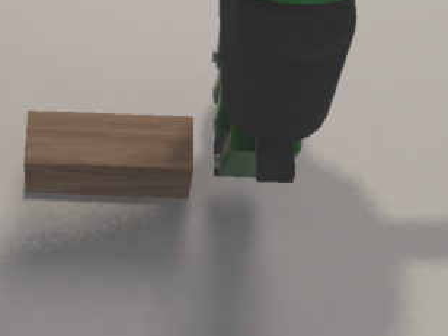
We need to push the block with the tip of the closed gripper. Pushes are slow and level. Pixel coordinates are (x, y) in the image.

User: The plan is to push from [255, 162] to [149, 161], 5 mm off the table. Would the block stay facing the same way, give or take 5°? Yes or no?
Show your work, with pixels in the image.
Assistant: In the image, it goes mostly left.
The center of mass is at [108, 154]. Projected to the push's height, it's at [108, 162].
The push's line passes through the center of mass.
Pushing left, through the center of mass, slides it with almost no turn.
Answer: Yes
